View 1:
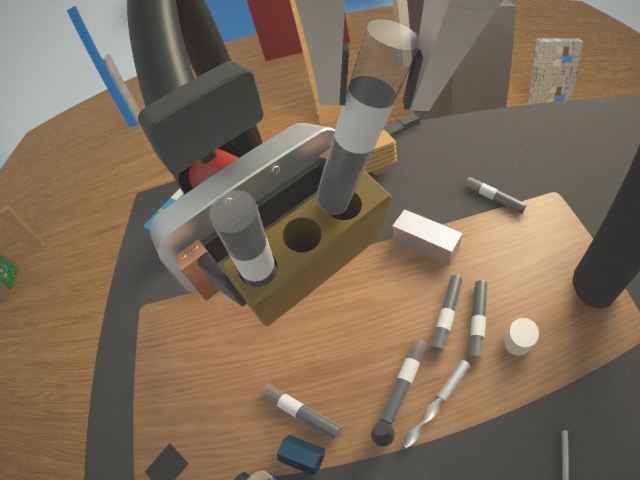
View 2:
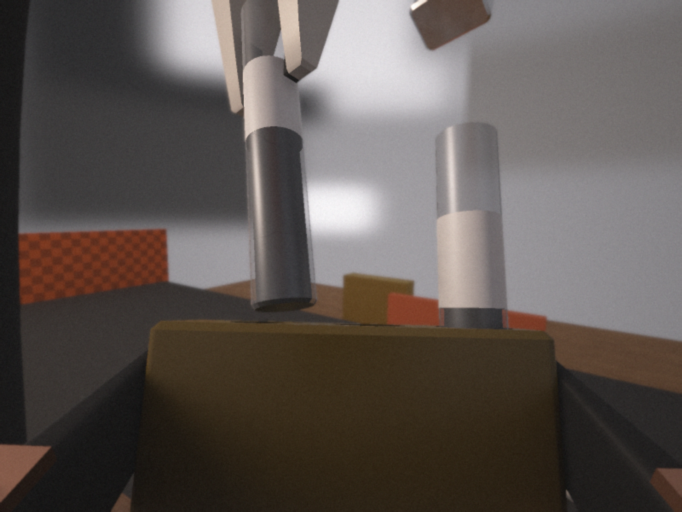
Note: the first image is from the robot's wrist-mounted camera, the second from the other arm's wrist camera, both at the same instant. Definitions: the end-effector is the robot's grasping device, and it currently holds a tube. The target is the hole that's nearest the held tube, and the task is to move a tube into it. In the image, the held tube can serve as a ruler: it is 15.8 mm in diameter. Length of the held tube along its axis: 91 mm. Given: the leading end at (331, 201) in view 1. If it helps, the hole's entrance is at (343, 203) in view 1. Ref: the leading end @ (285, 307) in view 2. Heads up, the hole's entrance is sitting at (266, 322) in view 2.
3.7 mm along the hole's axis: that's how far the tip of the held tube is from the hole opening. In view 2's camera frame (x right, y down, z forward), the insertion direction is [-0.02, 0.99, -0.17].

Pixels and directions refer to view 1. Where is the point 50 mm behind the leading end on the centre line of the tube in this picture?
(358, 128)
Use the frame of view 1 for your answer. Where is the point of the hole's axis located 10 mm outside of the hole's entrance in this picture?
(344, 192)
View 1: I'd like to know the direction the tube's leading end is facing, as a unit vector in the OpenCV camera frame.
[-0.17, 0.43, 0.89]
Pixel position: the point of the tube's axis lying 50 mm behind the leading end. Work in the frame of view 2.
(273, 130)
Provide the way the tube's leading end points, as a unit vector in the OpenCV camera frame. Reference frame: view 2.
[0.11, 0.96, -0.27]
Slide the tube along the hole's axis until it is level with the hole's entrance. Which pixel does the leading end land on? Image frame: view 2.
(284, 323)
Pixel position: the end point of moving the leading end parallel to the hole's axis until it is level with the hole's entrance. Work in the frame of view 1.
(331, 205)
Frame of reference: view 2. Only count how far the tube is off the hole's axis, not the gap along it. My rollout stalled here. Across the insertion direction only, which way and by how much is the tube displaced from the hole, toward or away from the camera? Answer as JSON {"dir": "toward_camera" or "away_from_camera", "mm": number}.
{"dir": "toward_camera", "mm": 3.9}
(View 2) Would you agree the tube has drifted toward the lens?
Yes
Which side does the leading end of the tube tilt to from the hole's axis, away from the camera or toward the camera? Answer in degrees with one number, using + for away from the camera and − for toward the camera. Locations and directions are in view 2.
-8
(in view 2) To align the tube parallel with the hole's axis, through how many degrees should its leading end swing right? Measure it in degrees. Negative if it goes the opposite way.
-6
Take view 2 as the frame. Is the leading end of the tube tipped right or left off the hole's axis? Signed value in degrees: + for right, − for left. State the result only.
6
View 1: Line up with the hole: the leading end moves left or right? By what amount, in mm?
Right, 5.5 mm
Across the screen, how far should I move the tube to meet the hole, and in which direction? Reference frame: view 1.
5.5 mm to the right
